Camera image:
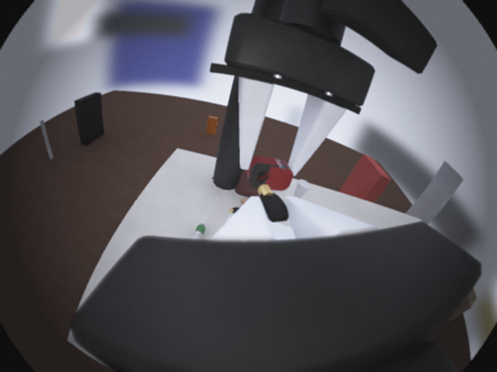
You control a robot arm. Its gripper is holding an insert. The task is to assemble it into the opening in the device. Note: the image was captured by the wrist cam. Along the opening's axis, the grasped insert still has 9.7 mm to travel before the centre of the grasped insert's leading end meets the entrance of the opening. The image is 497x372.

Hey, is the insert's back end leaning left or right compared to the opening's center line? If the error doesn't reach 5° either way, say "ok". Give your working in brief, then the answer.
Leading end at [263, 189]
30 mm back along its center line: [280, 219]
If it were straight, that would be at [272, 219]
The difference has a component of 7.4 px right
At about 1.75 px/mm, that's 7.4 / 1.75 = 4.2 mm
Its back end leans asin(4.2 / 30) = 8° that way, so its leading end points left
So: right
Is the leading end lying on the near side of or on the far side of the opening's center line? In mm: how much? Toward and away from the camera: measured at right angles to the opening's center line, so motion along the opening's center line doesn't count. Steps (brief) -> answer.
Leading end at [263, 189], opening at [262, 176]
Gap along the axis ≈ 9.7 mm
Pushed straight in, it lands at [260, 181]
Its miss has a component of 4.2 px to the far side
Scale that way ≈ 1.12 px/mm
Offset = 4.2 / 1.12 = 3.8 mm
So: far side, 3.8 mm
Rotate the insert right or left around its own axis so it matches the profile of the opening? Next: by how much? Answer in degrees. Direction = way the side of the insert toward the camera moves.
right, 2°
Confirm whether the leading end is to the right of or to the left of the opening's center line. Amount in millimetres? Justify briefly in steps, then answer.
Leading end at [263, 189], opening at [262, 176]
Gap along the axis ≈ 9.7 mm
Pushed straight in, it lands at [260, 181]
Its miss has a component of 3.3 px left
Scale that way ≈ 1.36 px/mm
Offset = 3.3 / 1.36 = 2.4 mm
So: left, 2.4 mm
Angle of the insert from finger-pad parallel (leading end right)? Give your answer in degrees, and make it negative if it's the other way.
-15
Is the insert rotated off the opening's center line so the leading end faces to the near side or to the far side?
near side
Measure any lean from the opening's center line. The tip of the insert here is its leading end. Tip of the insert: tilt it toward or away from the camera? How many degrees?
Away, 4°
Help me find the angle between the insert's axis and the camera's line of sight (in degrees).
42°
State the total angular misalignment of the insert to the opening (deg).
9°
